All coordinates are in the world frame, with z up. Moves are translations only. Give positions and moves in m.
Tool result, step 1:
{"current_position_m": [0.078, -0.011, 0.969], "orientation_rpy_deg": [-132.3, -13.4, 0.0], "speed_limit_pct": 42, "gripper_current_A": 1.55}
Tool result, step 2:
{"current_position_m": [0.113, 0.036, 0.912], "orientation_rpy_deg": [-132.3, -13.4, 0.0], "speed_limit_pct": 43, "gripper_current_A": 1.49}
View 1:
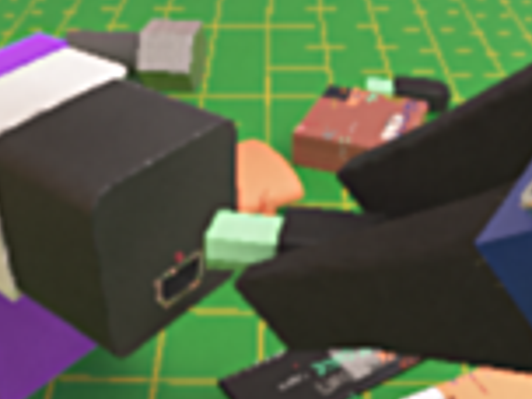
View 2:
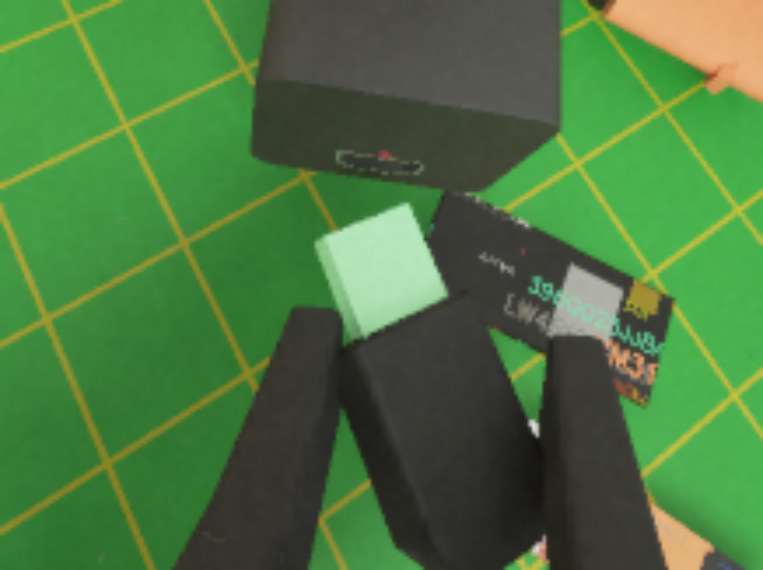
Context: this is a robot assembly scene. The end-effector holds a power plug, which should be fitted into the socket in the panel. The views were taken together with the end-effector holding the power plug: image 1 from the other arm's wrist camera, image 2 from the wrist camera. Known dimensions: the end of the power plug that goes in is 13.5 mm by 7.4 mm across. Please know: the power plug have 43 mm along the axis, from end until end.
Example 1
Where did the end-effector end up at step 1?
[0.078, -0.011, 0.969]
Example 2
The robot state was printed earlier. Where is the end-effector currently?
[0.113, 0.036, 0.912]
